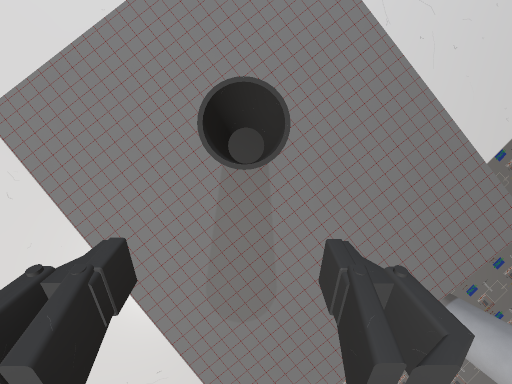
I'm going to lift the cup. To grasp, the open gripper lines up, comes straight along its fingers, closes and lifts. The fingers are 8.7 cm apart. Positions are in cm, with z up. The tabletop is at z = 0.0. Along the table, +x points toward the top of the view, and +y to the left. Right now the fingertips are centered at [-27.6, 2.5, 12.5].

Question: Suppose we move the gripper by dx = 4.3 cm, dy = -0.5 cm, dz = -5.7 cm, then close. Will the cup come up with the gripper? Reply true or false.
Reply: false
